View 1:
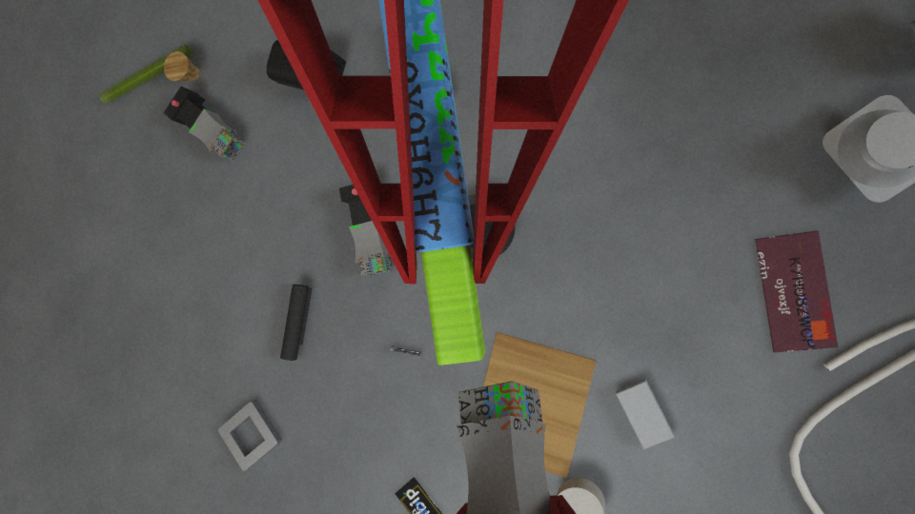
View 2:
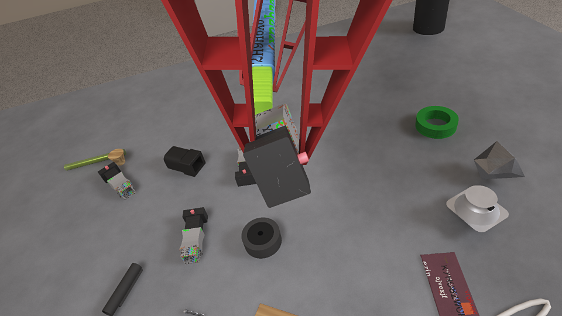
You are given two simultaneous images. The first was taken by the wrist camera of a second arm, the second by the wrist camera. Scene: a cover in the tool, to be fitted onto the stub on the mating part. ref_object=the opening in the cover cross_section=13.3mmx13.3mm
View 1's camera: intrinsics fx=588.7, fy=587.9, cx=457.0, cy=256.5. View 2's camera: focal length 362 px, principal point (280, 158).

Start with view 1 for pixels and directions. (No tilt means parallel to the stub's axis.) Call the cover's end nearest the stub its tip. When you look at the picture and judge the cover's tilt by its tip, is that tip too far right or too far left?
The tip is too far right.
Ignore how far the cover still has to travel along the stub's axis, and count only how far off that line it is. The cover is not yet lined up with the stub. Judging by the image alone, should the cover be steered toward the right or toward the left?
Toward the left
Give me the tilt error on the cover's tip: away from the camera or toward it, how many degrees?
Away from the camera, 27°
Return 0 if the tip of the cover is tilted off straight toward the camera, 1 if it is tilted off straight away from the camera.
1
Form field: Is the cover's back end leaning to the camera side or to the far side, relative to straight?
The back end leans 27° to the camera side.
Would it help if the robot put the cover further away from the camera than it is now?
Yes
